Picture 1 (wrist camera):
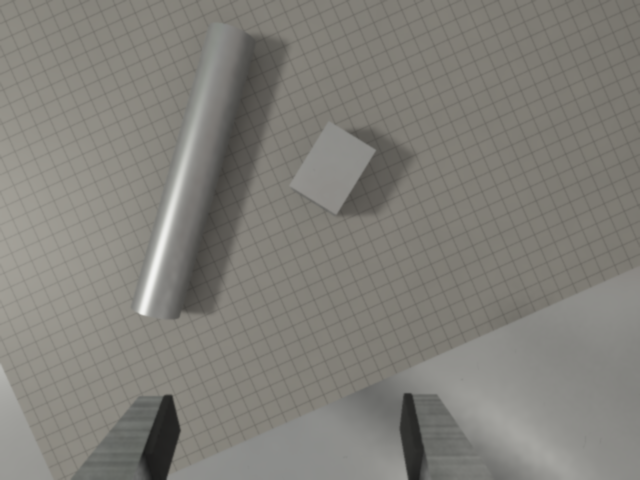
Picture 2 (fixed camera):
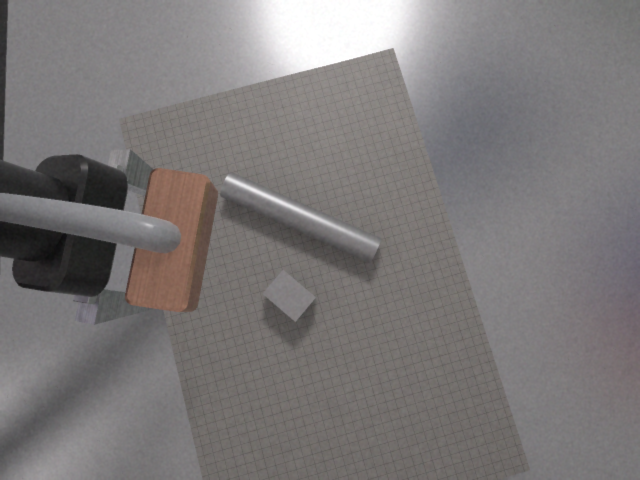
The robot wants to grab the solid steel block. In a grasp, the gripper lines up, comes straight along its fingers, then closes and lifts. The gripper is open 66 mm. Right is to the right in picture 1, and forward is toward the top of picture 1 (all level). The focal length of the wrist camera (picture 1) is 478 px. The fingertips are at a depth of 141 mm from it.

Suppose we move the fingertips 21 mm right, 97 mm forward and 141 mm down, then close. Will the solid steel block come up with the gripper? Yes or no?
Yes

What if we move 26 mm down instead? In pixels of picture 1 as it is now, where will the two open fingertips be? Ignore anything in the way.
(199, 384) and (388, 383)

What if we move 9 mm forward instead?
(177, 381) and (401, 379)
